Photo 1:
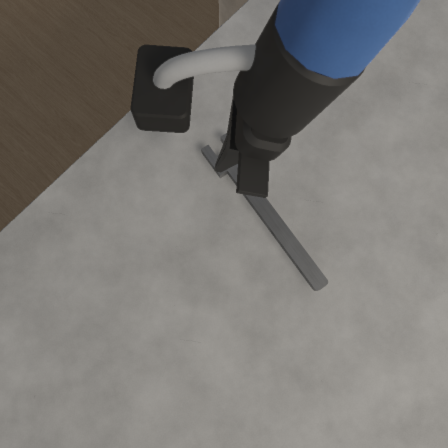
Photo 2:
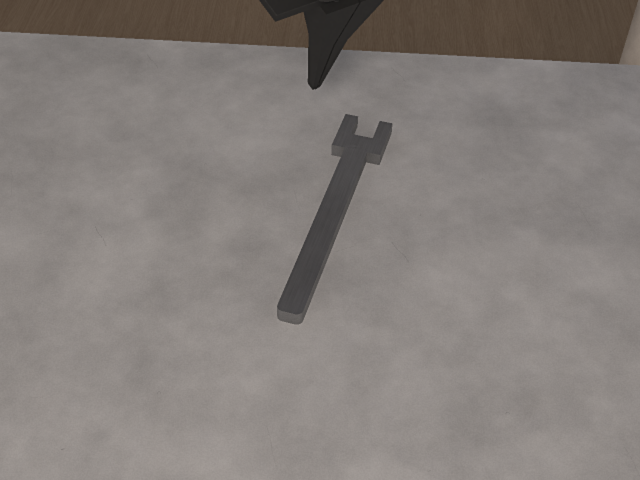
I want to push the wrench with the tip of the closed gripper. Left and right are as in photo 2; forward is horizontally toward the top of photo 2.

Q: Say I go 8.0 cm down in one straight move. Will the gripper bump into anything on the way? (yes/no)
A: yes
